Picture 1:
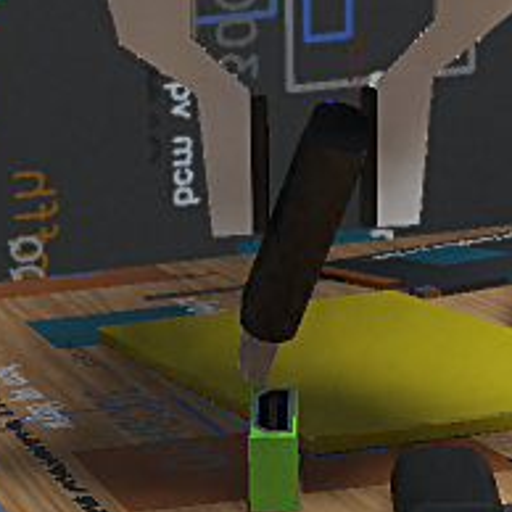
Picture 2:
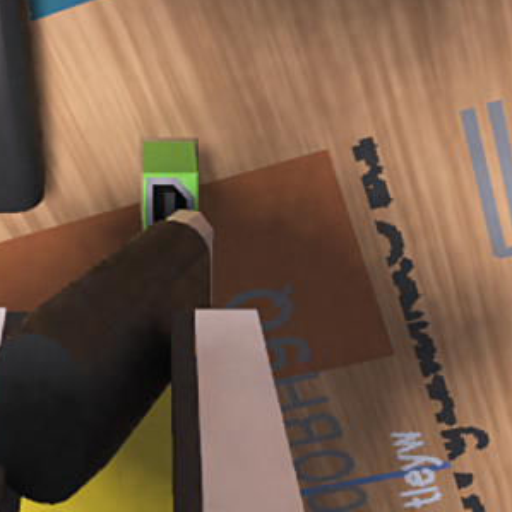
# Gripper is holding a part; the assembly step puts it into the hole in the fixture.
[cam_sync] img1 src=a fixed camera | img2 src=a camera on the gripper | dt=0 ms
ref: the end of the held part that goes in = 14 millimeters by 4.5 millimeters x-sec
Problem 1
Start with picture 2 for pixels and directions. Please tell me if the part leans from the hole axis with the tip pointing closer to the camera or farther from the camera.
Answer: Farther
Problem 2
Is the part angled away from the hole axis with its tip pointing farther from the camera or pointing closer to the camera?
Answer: Farther
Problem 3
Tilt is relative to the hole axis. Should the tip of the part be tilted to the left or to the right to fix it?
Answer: The tip should be tilted to the left.
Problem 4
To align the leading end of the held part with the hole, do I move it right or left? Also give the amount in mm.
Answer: 3 mm left
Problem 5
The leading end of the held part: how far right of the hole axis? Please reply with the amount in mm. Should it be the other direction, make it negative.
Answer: 3
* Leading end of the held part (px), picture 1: (251, 358)
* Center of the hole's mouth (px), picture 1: (273, 409)
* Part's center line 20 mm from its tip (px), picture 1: (289, 261)
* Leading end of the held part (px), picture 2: (195, 263)
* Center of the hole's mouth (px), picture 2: (170, 232)
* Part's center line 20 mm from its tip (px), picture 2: (142, 315)
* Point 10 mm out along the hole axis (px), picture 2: (170, 262)
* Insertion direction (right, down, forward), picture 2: [0.07, -0.26, 0.96]
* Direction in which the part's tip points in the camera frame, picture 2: [0.39, -0.11, 0.91]
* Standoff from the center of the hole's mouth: 10 mm
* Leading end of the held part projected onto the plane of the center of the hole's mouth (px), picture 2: (193, 232)
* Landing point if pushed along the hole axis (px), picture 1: (253, 410)
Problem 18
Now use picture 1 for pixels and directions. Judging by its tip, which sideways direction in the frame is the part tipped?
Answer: Left
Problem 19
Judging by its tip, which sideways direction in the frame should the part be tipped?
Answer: Right
